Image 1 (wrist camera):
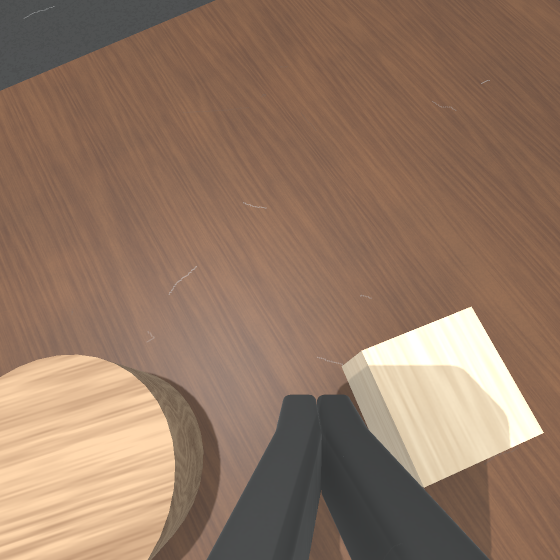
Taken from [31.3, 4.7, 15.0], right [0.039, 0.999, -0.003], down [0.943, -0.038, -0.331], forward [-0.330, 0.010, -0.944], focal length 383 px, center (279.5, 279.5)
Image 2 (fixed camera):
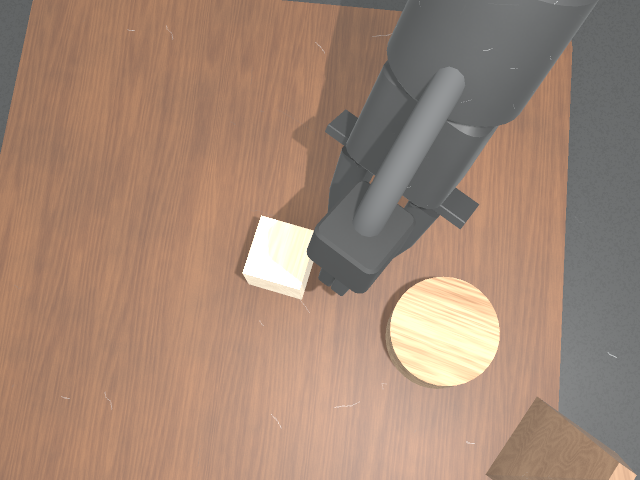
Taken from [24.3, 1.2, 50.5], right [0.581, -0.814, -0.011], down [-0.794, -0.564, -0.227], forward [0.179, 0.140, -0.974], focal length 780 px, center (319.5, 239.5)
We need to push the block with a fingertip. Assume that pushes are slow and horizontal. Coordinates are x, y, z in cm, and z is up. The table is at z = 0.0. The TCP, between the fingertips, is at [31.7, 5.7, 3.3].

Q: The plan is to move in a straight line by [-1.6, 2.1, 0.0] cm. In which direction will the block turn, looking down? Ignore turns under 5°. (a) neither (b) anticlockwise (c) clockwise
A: c
